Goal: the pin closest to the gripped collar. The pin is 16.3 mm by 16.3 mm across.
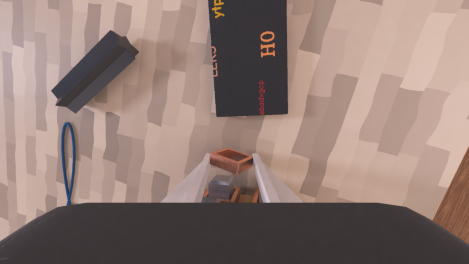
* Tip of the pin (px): [221, 178]
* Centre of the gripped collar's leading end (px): [230, 165]
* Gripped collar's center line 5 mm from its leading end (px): [232, 159]
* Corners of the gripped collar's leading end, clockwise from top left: [207, 163], [225, 156], [252, 166], [237, 175]
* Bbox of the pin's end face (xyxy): [211, 174, 231, 181]
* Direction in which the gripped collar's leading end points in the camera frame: [-0.17, 0.96, 0.22]
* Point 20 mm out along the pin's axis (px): [221, 153]
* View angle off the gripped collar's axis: 70°
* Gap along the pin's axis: 11.1 mm
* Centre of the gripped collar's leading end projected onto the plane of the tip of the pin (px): [230, 178]
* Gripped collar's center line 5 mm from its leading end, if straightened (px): [230, 158]
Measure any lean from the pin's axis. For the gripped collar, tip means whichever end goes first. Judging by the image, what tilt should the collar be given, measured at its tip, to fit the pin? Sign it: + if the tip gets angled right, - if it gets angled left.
10°
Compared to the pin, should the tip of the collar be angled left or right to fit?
Right.
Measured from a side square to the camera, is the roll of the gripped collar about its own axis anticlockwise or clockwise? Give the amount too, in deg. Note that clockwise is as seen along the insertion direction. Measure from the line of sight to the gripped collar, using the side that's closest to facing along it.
Clockwise, 27°
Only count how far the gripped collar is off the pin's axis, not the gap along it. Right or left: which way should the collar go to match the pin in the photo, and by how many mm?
Left, 7.3 mm
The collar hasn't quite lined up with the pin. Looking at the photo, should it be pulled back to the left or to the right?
It should be pulled back to the left.
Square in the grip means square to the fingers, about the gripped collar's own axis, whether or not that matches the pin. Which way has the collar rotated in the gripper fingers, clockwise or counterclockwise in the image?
Clockwise
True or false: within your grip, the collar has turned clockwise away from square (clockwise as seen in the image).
True
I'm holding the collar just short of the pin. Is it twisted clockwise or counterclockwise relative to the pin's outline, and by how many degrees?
Clockwise, 18 degrees.
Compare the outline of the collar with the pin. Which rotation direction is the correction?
Counterclockwise
